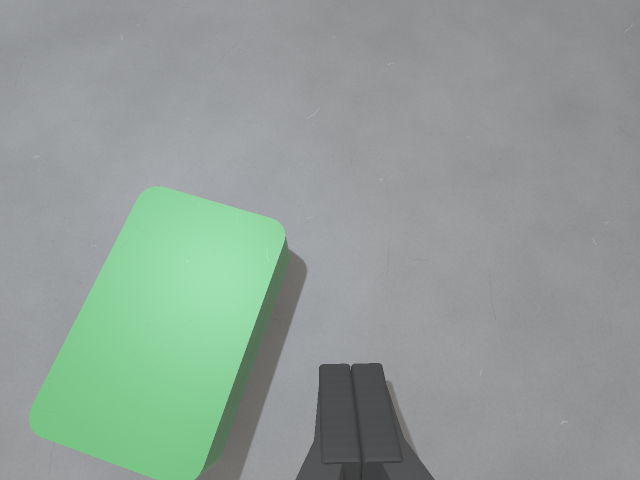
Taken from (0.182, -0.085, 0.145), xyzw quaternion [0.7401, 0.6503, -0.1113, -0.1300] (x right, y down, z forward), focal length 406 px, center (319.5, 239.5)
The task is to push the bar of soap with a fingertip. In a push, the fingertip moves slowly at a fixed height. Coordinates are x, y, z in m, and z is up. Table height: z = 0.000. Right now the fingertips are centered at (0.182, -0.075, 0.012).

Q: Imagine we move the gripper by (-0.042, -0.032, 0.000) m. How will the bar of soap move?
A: It slides, and turns counterclockwise by about 25° (seen from above).

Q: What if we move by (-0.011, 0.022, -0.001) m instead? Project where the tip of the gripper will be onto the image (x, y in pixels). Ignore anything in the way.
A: (410, 335)

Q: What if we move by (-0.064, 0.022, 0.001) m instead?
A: (383, 185)

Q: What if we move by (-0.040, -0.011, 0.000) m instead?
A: (300, 259)

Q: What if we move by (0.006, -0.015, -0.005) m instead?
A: (304, 404)
